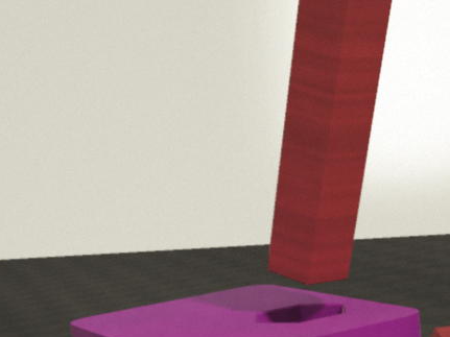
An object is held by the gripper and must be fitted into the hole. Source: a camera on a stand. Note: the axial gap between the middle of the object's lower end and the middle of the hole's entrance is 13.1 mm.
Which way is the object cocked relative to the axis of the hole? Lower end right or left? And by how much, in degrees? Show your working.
Lower end at (307, 265)
50 mm back along its center line: (331, 96)
If it were straight, that would be at (288, 88)
The difference has a component of 40.0 px right
At about 3.65 px/mm, that's 40.0 / 3.65 = 11.0 mm
Its top leans asin(11.0 / 50) = 13° that way, so its lower end points left
Answer: Left, 13°

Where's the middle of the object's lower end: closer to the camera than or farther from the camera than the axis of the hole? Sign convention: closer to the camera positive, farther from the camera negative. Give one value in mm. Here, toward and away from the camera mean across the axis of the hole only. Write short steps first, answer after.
Lower end at (307, 265), hole at (299, 312)
Gap along the axis ≈ 13.1 mm
Pushed straight in, it lands at (312, 309)
Its miss has a component of 1.8 px farther from the camera
Scale that way ≈ 0.6 px/mm
Offset = 1.8 / 0.6 = 3.0 mm
Answer: -3.0

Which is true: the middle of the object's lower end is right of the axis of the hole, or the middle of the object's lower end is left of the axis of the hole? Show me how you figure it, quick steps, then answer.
Lower end at (307, 265), hole at (299, 312)
Gap along the axis ≈ 13.1 mm
Pushed straight in, it lands at (312, 309)
Its miss has a component of 12.6 px right
Scale that way ≈ 3.4 px/mm
Offset = 12.6 / 3.4 = 3.7 mm
Answer: Right

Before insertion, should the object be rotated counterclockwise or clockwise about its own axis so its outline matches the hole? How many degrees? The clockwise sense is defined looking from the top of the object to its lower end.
0°

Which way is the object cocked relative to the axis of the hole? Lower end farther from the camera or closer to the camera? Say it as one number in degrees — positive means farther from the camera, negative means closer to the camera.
18

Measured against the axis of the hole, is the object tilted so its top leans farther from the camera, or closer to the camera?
Closer

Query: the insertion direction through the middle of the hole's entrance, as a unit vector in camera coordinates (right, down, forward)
[0.11, 0.96, 0.26]

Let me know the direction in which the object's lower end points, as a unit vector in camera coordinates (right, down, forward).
[-0.12, 0.84, 0.54]
